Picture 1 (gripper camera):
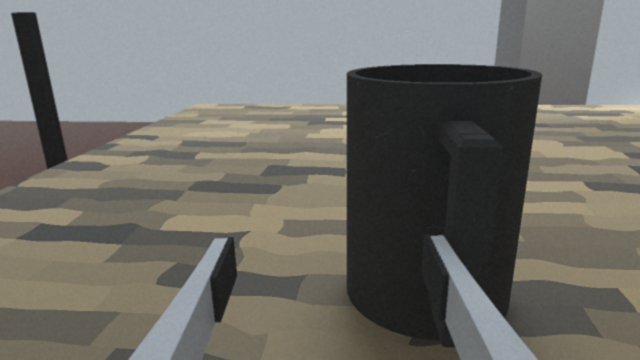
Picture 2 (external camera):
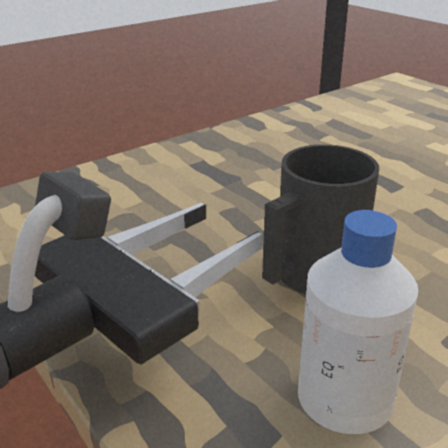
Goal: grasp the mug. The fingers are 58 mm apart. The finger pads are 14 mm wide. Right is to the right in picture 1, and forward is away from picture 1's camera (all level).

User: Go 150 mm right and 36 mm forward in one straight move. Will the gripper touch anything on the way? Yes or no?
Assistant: Yes
